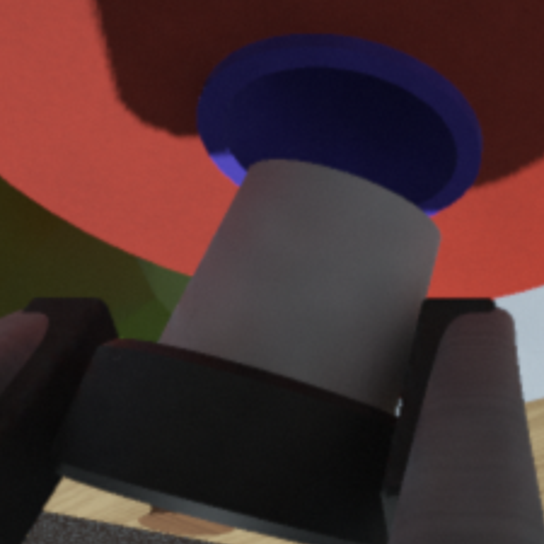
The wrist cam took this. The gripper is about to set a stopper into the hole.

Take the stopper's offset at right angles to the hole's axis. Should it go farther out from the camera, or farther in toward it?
Farther in toward the camera, 3.6 mm.
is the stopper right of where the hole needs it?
yes
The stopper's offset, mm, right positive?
1.3 mm
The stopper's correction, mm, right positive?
-1.3 mm
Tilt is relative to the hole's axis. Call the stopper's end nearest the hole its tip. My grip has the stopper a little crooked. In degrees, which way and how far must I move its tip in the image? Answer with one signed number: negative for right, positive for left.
10°
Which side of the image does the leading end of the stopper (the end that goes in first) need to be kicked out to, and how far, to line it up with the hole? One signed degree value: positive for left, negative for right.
10°
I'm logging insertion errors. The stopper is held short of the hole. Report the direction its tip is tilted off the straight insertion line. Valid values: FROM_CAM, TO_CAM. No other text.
TO_CAM
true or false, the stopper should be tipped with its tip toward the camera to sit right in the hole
false
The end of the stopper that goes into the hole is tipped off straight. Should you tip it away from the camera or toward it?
away
